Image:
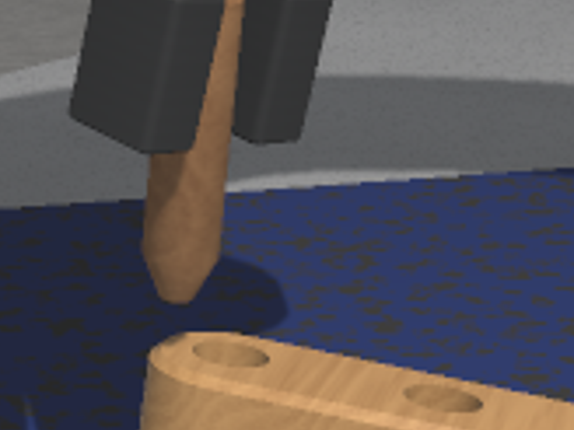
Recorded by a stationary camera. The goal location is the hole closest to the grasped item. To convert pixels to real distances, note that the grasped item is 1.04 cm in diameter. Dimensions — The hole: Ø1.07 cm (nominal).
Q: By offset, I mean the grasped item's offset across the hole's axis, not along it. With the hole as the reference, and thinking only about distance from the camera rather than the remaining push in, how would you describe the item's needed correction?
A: Further from the camera
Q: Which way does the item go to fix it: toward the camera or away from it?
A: Away from the camera, 4.8 mm.
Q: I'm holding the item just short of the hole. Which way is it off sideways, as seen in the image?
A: Left.
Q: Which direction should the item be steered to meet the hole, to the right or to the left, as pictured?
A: It should be steered to the right.
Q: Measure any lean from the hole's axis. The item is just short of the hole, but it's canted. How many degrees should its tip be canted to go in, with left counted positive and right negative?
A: +3°
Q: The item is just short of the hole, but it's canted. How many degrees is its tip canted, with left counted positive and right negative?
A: -3°
